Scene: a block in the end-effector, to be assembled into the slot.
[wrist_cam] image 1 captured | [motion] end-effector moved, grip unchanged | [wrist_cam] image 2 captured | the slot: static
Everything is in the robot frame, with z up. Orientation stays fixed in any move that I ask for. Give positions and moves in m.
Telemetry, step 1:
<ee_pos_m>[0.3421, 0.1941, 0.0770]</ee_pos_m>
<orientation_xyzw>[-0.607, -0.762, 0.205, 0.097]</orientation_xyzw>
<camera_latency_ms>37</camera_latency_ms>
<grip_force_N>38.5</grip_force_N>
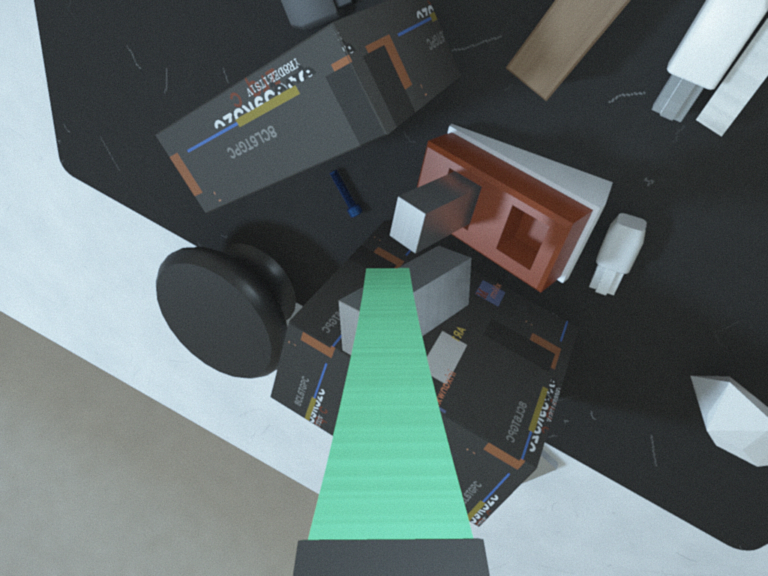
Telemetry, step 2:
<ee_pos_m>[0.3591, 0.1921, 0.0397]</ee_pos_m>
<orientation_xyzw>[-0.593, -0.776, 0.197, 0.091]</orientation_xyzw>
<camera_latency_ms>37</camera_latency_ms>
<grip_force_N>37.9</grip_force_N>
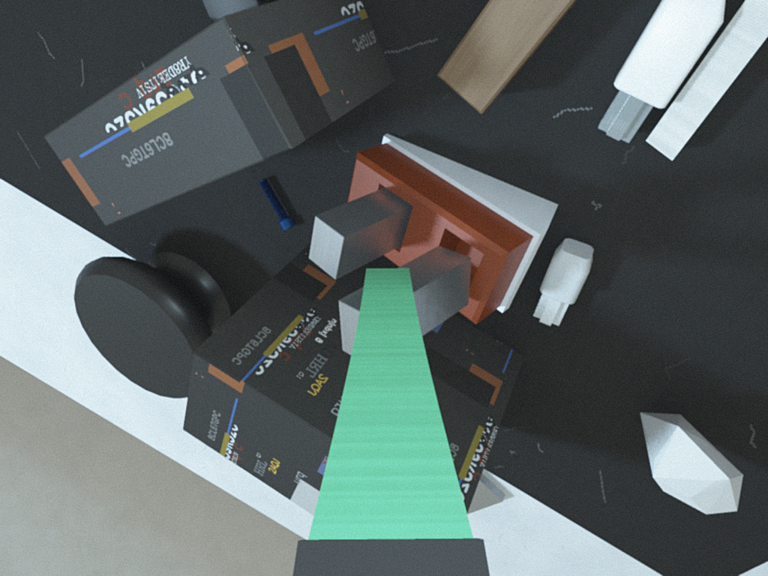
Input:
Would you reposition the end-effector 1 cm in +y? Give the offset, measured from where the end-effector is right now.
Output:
[0.0000, 0.0100, 0.0000]
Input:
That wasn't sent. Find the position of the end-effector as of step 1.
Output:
[0.3421, 0.1941, 0.0770]
